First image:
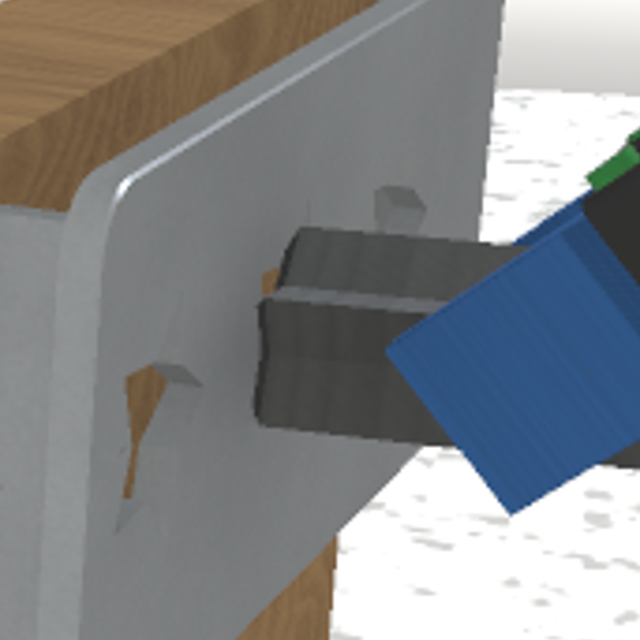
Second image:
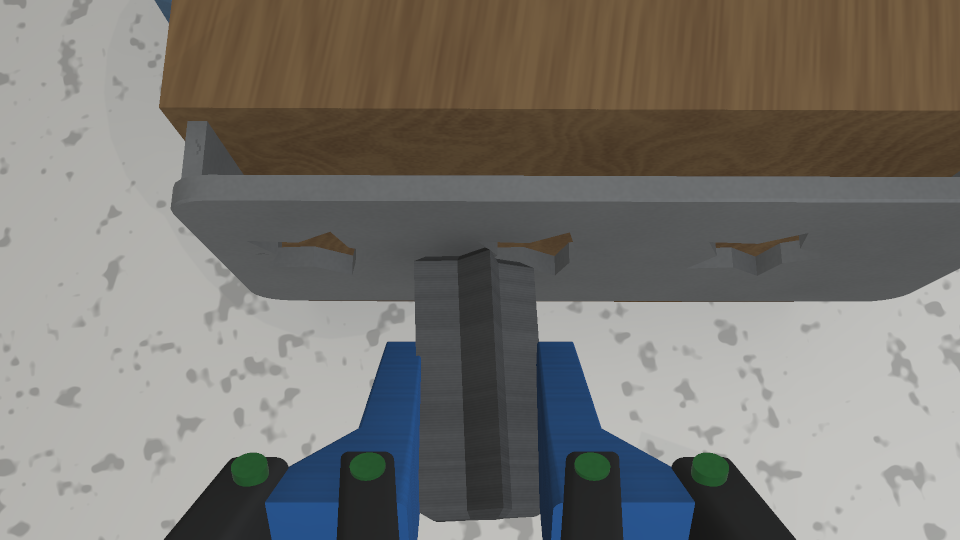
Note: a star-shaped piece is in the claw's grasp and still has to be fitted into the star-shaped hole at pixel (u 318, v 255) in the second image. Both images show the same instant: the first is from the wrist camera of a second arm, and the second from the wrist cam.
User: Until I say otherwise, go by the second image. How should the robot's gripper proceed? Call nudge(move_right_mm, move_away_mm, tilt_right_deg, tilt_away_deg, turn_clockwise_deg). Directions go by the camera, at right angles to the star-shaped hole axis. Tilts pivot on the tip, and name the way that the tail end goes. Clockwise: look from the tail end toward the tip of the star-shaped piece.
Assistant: nudge(-25.9, 4.7, -2, 2, 0)
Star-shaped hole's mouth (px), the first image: (159, 425)
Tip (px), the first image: (274, 336)
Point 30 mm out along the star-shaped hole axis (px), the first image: (485, 479)
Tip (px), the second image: (468, 264)
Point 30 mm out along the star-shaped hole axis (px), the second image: (308, 429)
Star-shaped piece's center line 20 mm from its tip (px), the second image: (473, 379)
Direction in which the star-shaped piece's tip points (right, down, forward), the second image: [-0.05, -0.95, 0.31]
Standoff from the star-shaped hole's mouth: 2.3 mm
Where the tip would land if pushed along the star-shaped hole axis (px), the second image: (468, 251)
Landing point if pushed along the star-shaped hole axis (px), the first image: (251, 332)
